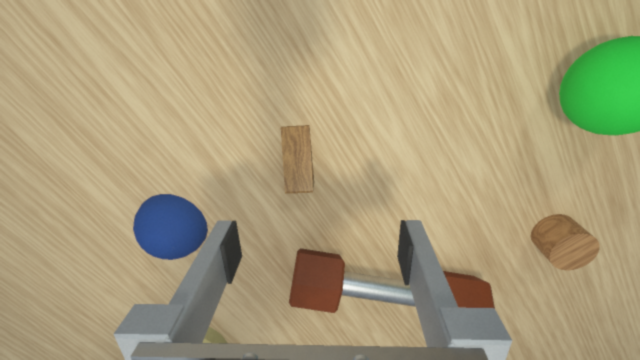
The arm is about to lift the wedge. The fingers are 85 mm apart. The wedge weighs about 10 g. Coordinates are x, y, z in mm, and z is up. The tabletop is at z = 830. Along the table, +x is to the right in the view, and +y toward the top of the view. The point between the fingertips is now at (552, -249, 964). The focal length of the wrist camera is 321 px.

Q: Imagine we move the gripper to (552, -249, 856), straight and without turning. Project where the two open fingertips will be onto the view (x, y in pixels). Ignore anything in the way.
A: (273, 161) and (375, 159)

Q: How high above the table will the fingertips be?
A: 26 mm

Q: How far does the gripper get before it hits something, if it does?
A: All the way

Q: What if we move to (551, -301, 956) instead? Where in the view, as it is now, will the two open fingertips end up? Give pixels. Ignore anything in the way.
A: (250, 298) and (385, 299)

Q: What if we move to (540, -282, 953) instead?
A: (230, 272) and (368, 273)
